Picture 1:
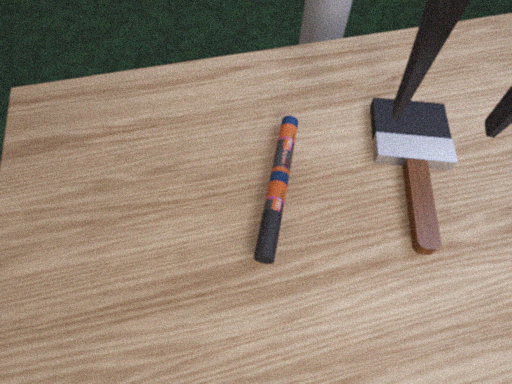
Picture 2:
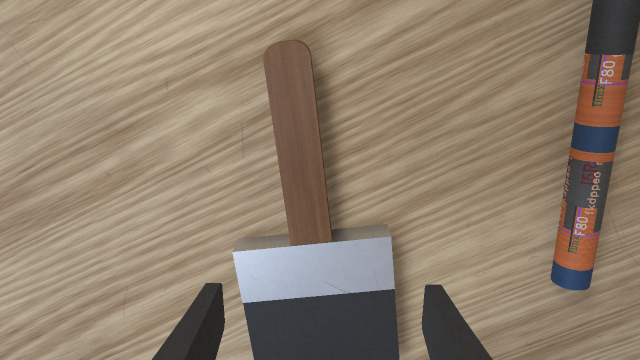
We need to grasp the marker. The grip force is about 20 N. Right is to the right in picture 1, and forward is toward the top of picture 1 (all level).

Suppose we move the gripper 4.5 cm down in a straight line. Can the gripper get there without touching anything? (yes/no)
yes
